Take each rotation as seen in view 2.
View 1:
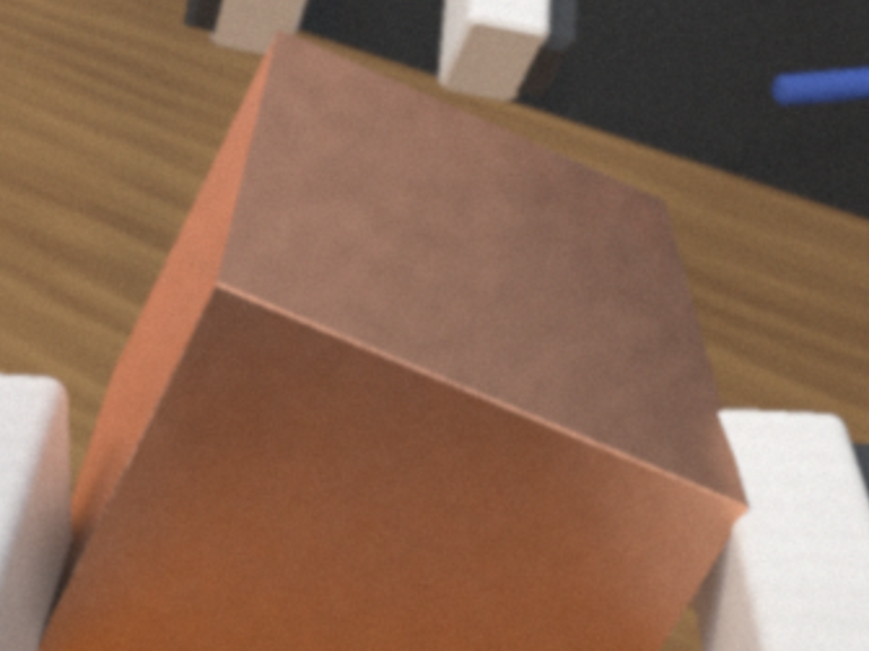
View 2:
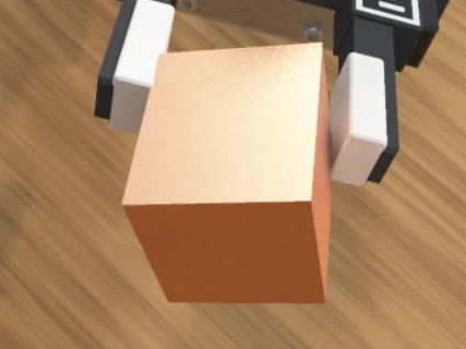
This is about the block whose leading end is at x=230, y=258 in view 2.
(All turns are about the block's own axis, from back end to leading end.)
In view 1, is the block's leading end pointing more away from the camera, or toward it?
Away

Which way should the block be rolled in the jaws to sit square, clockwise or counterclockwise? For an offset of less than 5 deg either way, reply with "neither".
Clockwise

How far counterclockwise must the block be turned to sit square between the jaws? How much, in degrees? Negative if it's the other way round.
-23
